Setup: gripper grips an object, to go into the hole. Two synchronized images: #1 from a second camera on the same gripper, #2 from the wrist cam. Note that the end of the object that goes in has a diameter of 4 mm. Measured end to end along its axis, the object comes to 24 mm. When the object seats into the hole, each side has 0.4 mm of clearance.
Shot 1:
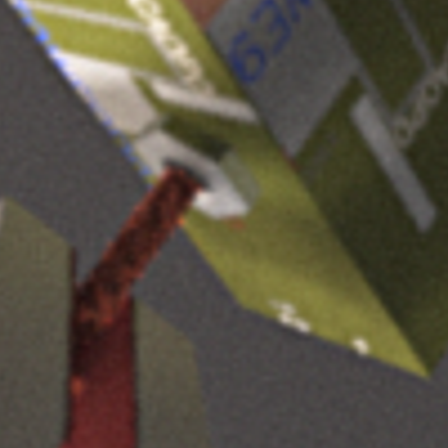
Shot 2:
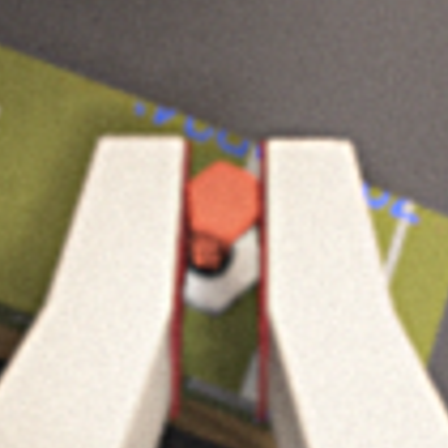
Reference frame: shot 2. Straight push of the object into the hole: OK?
Yes. It's lined up and straight, so slide it straight in.
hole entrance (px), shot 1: [187, 178]
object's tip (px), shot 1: [184, 179]
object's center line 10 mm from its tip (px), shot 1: [120, 266]
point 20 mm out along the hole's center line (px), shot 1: [55, 357]
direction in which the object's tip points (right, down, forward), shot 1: [0.58, -0.74, 0.34]
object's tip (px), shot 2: [208, 248]
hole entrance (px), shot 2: [208, 252]
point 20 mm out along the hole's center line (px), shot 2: [222, 213]
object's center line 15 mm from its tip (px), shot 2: [218, 219]
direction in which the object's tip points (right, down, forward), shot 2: [-0.09, 0.35, 0.93]
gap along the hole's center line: 0.2 mm
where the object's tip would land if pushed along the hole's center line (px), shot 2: [208, 248]
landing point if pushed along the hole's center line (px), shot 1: [185, 178]
